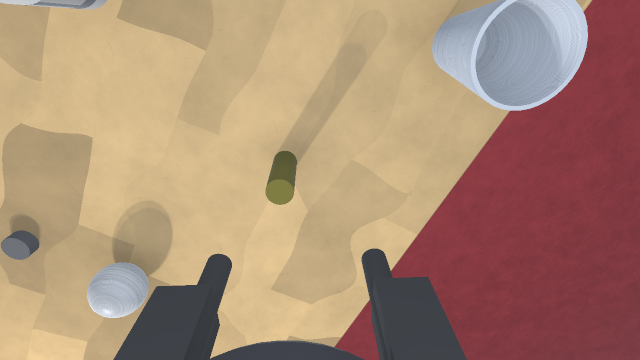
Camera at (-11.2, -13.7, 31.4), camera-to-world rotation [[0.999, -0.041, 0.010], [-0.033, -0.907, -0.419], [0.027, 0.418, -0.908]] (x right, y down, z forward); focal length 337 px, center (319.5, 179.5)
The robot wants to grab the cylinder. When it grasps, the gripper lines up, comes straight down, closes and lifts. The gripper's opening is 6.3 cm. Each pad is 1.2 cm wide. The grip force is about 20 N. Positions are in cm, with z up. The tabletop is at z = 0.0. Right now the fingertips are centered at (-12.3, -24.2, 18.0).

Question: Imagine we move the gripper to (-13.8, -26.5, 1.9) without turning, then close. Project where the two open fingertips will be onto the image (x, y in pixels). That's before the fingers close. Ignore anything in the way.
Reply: (255, 174) and (321, 172)

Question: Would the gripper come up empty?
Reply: No
